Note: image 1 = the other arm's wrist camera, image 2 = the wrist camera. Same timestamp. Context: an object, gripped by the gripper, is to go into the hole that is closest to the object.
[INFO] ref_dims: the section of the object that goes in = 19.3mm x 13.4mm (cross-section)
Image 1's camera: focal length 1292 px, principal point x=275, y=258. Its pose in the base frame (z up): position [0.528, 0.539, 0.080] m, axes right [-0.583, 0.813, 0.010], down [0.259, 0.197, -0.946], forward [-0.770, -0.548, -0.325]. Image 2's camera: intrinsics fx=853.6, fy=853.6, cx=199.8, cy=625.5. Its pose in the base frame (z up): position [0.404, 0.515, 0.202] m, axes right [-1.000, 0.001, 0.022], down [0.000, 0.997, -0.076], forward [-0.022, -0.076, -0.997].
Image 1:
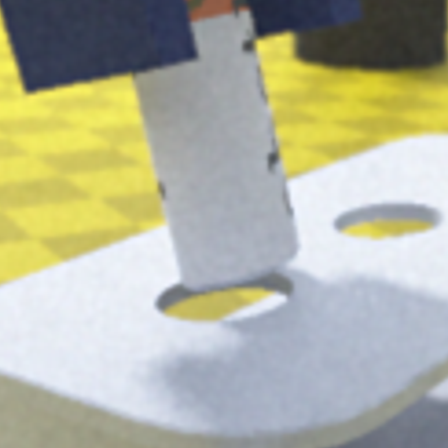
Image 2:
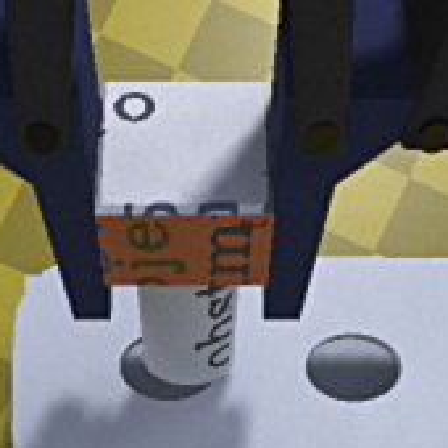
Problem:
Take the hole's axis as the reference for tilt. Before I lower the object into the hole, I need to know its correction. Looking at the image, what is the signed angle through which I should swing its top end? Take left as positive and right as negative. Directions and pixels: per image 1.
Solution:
-13°
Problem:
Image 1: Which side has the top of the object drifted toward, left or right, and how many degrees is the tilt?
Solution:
Left, 13°
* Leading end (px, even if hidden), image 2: x=189, y=361
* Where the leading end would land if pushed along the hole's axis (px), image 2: x=189, y=364
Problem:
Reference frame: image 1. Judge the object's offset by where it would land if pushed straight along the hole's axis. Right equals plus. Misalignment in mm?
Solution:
2 mm
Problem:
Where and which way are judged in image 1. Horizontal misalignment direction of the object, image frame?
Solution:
right
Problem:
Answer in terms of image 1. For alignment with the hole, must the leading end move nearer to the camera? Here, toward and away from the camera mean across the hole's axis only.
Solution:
Yes
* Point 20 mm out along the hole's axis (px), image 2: x=166, y=326
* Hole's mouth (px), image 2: x=168, y=366
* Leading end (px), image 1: x=243, y=271
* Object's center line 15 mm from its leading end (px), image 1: x=217, y=159
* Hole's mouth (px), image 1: x=225, y=294
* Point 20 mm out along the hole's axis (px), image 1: x=225, y=141
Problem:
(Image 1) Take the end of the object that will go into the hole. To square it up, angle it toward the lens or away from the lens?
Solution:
Away from the lens
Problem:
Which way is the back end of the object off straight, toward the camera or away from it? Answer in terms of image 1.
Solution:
Away from the camera, by 8°.
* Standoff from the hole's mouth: 2 mm
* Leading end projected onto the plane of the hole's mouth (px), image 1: x=243, y=283
